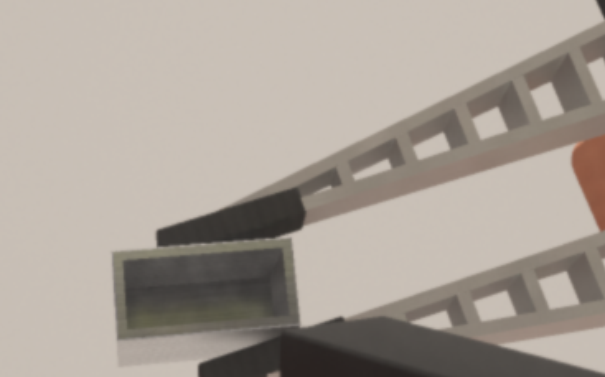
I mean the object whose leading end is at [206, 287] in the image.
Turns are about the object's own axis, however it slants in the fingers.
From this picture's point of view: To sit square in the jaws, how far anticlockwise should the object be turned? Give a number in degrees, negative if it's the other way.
13
